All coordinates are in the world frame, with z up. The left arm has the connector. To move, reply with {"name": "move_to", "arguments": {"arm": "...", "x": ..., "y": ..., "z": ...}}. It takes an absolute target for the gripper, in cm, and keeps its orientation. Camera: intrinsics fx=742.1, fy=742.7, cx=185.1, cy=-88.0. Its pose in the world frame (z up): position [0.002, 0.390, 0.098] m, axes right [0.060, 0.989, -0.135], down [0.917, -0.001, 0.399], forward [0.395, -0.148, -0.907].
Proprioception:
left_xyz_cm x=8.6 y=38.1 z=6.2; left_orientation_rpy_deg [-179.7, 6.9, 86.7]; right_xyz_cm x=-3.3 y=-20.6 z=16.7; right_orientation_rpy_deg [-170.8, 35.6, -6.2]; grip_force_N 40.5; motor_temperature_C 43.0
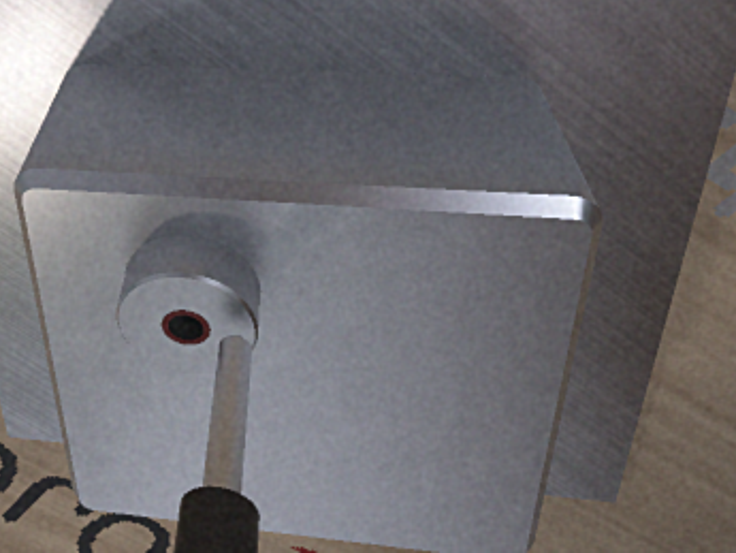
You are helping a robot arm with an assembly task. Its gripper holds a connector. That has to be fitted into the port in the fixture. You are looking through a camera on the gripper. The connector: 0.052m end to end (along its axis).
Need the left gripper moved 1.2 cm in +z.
{"name": "move_to", "arguments": {"arm": "left", "x": 8.6, "y": 38.1, "z": 7.4}}
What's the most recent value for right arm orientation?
[-170.8, 35.6, -6.2]
